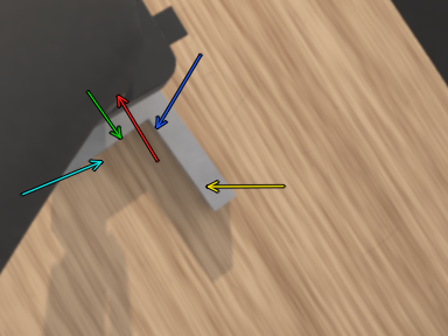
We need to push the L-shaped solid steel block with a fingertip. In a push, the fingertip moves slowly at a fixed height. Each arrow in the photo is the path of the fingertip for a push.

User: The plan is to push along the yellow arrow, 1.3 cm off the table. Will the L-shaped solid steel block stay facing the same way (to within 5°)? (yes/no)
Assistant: no
